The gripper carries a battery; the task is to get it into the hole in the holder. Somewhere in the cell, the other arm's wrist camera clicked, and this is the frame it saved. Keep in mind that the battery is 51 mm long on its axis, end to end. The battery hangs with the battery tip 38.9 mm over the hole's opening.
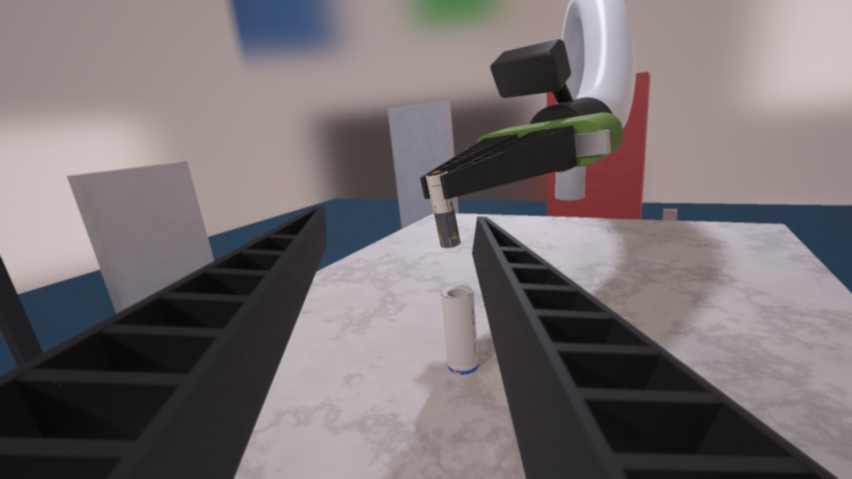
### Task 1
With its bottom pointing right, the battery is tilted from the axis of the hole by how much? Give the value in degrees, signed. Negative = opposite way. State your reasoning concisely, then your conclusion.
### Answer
Bottom at [450, 244]
50 mm back along its center line: [436, 173]
If it were straight, that would be at [444, 172]
The difference has a component of 8.3 px left
At about 1.54 px/mm, that's 8.3 / 1.54 = 5.4 mm
Its top leans asin(5.4 / 50) = 6° that way, so its bottom points right
Answer: 6
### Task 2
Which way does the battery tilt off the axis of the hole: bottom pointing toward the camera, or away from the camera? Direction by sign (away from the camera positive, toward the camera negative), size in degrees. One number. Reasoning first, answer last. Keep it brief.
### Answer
If it were straight, the battery would be seen about 72° from end-on
It's seen about 72° from end-on
Its top leans 72 - 72 = 0°
Answer: 0
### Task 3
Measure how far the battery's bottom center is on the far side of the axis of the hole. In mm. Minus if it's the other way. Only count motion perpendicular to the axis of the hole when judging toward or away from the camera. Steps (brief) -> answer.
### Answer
Bottom at [450, 244], hole at [457, 292]
Gap along the axis ≈ 38.9 mm
Pushed straight in, it lands at [455, 296]
Its miss has a component of 4.1 px toward the camera
Scale that way ≈ 0.59 px/mm
Offset = 4.1 / 0.59 = 6.9 mm
Answer: -6.9
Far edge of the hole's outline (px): [456, 287]
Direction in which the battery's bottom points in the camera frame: [0.20, 0.93, 0.29]
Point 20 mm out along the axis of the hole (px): [455, 266]
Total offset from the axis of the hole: 7.2 mm
